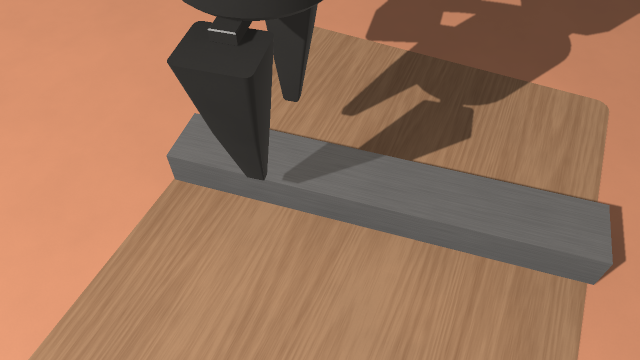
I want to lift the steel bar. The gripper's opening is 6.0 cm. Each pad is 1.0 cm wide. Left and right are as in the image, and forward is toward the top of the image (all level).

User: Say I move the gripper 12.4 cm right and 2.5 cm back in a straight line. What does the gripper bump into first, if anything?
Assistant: Nothing
